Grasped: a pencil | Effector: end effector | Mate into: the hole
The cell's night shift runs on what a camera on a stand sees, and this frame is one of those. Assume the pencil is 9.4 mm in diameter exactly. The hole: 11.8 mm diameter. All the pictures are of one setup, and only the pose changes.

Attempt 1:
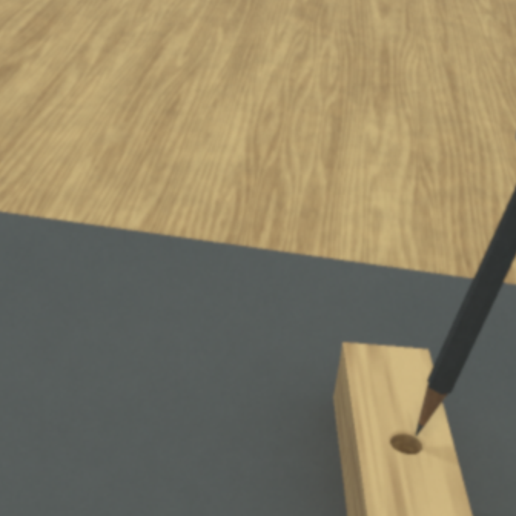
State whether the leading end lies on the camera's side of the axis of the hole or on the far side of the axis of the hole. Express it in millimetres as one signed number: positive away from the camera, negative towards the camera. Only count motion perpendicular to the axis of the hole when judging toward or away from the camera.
-1.7

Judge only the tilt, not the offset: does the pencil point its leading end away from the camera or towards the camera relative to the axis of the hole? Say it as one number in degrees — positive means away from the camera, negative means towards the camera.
-3

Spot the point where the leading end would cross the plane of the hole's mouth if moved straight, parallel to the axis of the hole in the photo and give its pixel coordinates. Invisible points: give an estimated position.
(413, 447)

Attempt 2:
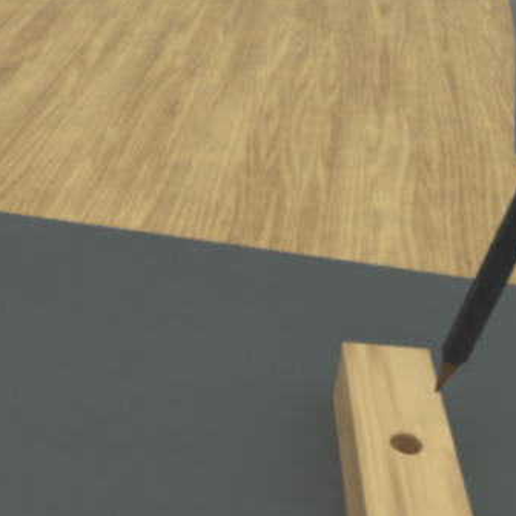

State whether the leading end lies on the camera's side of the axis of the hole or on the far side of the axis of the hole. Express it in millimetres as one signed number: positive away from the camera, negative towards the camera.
2.8

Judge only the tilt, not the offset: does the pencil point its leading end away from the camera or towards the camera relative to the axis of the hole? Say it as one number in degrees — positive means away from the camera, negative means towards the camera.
18

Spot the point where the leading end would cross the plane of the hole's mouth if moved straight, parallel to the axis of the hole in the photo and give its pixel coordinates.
(424, 442)

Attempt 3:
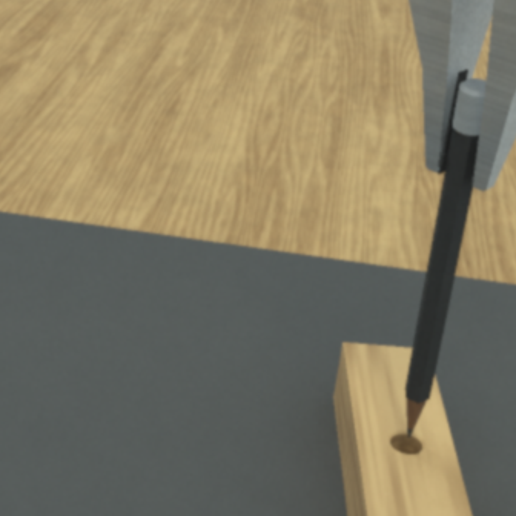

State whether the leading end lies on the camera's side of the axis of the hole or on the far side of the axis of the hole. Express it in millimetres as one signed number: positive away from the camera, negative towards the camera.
-0.1

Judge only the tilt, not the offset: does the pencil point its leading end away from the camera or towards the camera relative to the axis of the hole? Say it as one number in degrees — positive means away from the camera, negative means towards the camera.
10

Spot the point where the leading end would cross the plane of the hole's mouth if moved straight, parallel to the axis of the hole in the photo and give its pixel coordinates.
(407, 442)

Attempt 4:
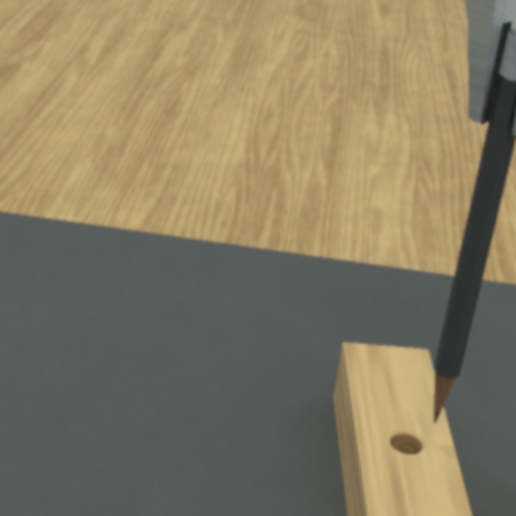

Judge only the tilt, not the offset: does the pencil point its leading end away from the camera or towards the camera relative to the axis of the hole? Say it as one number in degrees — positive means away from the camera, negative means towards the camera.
0

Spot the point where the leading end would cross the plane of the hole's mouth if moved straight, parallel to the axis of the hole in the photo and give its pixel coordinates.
(429, 445)

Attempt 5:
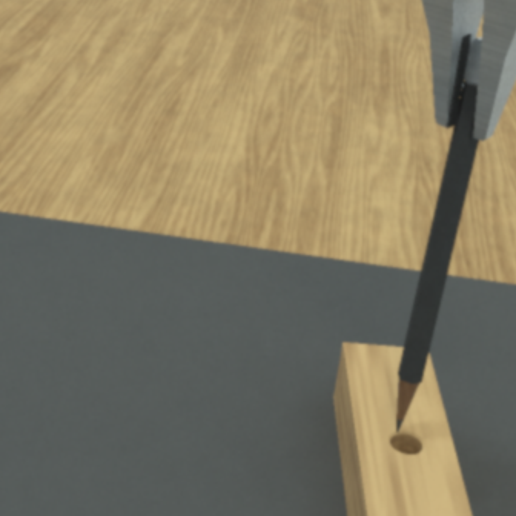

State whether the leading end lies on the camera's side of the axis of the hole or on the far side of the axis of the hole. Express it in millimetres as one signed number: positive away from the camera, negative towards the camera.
4.3

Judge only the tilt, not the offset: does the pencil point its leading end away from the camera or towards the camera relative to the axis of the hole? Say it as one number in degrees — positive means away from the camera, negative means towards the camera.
-9

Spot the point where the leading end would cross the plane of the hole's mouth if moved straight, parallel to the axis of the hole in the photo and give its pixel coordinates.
(396, 432)

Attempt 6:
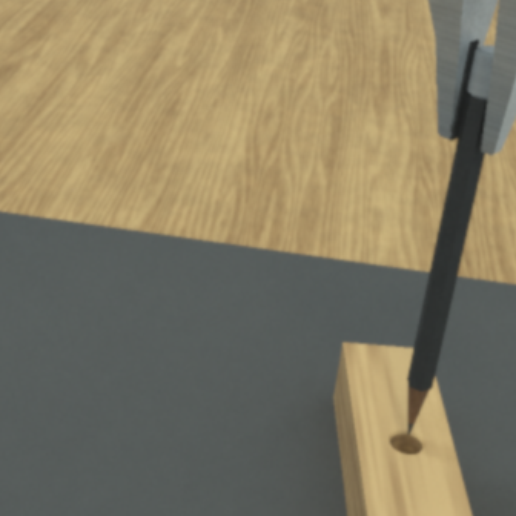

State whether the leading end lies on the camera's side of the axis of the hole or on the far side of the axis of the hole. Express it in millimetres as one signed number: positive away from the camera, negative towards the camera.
0.0

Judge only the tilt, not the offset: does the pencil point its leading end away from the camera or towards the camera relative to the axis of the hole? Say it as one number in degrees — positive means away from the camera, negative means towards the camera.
0

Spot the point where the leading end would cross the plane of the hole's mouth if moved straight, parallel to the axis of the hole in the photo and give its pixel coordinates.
(406, 442)

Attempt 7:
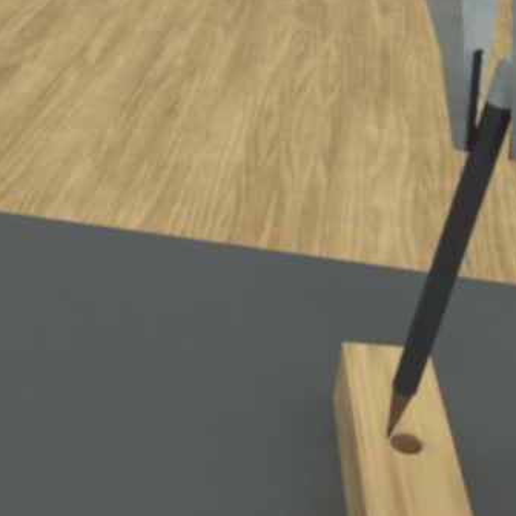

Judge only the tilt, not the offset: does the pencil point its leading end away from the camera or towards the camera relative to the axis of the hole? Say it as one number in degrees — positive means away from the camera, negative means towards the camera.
-3

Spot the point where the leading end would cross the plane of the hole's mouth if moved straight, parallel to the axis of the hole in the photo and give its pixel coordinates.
(386, 440)

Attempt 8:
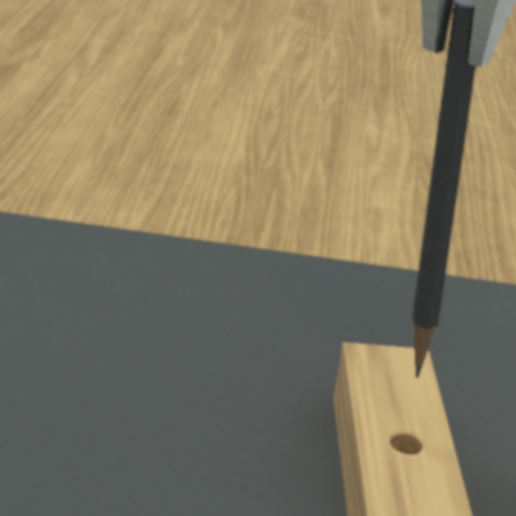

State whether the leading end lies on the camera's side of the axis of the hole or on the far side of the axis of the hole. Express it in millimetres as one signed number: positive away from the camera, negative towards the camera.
-2.0

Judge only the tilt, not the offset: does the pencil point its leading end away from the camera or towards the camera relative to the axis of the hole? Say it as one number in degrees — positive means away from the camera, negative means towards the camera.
-2

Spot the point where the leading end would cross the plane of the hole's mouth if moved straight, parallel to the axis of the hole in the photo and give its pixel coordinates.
(402, 444)
